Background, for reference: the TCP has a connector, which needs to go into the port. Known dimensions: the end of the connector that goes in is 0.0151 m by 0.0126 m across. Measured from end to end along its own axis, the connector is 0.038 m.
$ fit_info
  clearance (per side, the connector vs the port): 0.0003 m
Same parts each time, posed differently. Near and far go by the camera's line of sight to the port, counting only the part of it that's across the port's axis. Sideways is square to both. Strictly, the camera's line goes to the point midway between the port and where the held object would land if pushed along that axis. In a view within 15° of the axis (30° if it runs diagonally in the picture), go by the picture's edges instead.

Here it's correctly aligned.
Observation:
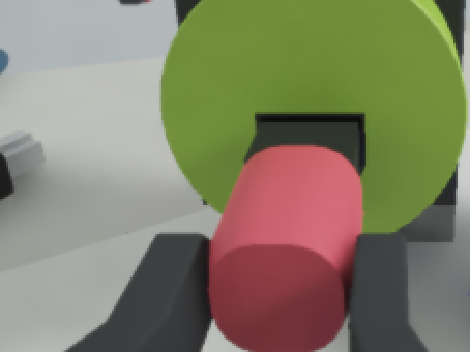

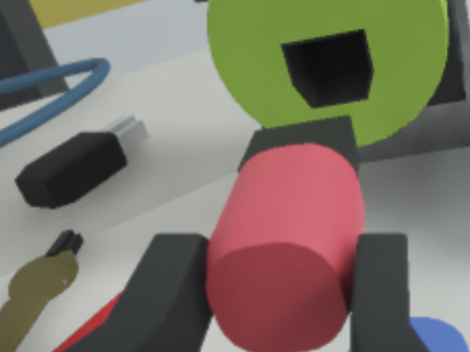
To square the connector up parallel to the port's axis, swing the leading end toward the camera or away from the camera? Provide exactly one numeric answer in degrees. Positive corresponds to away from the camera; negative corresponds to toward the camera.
-3.9
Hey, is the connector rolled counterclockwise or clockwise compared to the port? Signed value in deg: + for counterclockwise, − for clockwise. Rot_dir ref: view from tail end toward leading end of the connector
-1.4
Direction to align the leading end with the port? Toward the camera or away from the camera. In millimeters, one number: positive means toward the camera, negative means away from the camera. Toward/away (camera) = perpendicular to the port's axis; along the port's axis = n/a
0
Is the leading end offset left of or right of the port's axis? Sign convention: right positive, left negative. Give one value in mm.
2
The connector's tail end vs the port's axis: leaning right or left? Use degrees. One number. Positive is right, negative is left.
2.2

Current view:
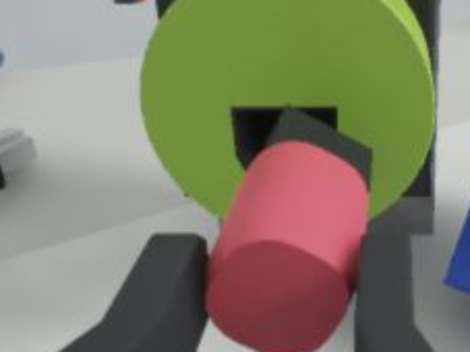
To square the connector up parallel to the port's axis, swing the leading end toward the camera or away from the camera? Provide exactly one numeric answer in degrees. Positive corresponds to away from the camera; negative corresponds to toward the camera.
0.0
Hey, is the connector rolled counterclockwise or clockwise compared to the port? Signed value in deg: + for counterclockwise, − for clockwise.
-30.5
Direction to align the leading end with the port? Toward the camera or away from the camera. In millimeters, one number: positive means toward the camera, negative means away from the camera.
-2
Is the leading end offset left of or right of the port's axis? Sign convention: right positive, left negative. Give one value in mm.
4
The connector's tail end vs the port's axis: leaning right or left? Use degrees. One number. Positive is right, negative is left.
0.0
